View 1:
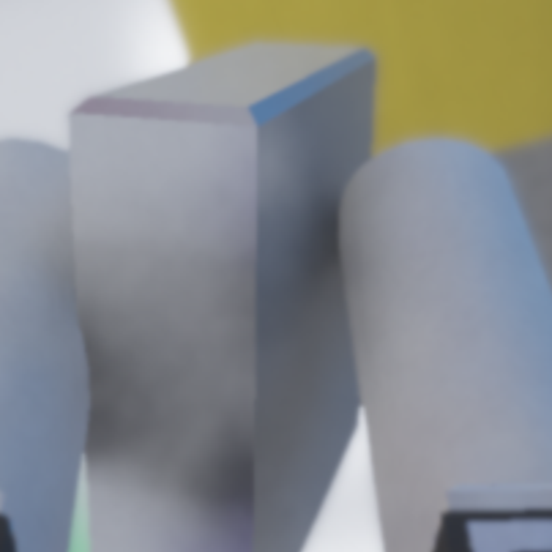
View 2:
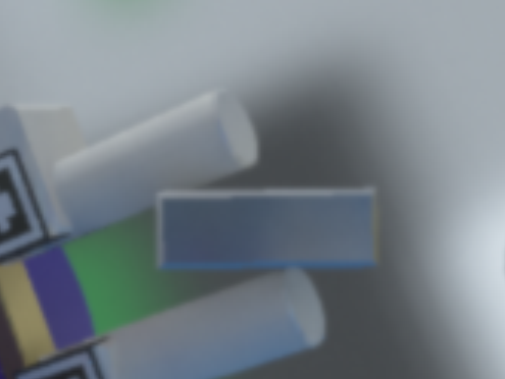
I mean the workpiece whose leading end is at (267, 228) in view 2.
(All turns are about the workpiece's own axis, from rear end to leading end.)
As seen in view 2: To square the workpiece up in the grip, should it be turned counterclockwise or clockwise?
Counterclockwise

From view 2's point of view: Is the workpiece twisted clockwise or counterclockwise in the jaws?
Clockwise

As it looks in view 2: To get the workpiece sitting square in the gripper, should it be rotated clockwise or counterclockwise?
Counterclockwise

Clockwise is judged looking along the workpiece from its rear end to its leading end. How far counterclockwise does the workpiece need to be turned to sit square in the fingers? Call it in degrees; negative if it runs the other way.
-20
